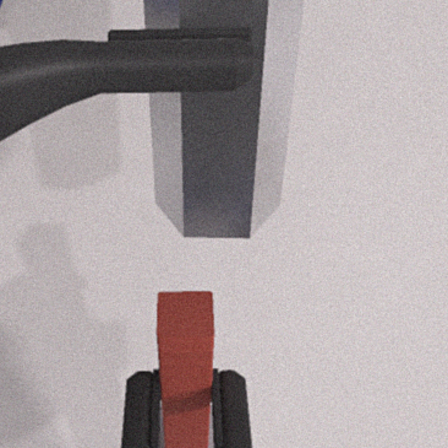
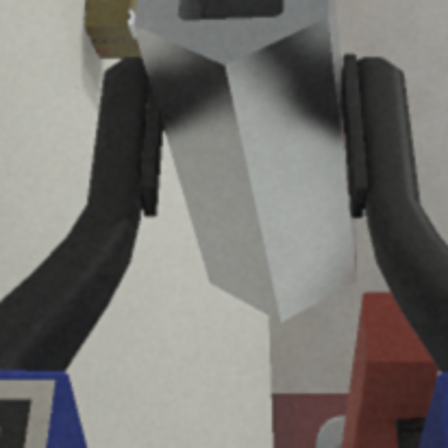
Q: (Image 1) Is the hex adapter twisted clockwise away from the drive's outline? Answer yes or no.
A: Yes

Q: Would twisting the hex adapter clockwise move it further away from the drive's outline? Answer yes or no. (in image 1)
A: Yes

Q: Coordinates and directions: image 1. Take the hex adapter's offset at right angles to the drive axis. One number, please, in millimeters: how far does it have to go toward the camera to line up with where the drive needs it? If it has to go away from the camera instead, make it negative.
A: +15.3 mm

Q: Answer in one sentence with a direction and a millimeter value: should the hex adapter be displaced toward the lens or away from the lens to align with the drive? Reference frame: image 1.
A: It should be displaced 15.3 mm toward the lens.

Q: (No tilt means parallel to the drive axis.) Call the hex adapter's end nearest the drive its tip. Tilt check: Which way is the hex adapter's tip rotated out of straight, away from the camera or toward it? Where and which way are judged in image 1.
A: The tip is rotated 7.1° toward the camera.

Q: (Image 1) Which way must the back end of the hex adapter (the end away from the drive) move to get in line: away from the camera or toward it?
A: Toward it

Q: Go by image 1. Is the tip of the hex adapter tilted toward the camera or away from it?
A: toward

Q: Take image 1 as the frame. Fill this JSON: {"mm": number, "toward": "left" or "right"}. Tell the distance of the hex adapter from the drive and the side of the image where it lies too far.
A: {"mm": 4.9, "toward": "right"}
